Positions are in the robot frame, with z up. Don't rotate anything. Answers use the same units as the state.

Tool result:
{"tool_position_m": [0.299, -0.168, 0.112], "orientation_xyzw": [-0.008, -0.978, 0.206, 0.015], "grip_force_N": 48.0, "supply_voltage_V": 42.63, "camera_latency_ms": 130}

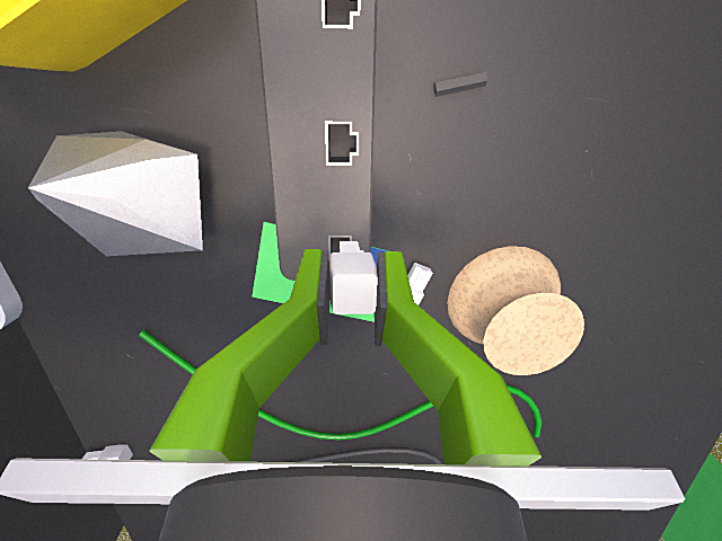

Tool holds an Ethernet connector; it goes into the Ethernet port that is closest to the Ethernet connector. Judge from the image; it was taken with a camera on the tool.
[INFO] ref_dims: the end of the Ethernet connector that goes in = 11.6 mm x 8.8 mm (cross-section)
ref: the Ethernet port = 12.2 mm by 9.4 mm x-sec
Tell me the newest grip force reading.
48.0 N

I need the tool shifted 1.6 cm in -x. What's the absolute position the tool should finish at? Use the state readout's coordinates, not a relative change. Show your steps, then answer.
Now at [0.299, -0.168, 0.112]
Move by [-0.016, 0.000, 0.000]
x: 0.299 - 0.016 = 0.283
y: -0.168 + 0.000 = -0.168
z: 0.112 + 0.000 = 0.112
Answer: [0.283, -0.168, 0.112]
